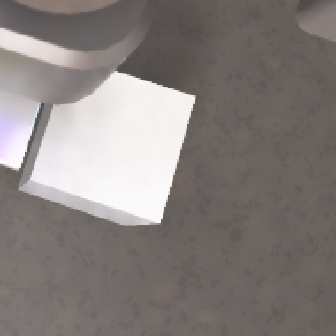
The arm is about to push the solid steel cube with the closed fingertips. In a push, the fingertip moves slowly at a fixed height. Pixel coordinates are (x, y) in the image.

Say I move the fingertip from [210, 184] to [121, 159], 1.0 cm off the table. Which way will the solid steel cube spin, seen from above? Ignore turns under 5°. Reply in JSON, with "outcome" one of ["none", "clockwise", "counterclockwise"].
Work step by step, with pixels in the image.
In the image, it goes mostly left.
The center of mass is at [99, 146]. Projected to the push's height, it's at [92, 151].
The push's line passes through the center of mass.
Pushing left, through the center of mass, slides it with almost no turn.
Answer: {"outcome": "none"}
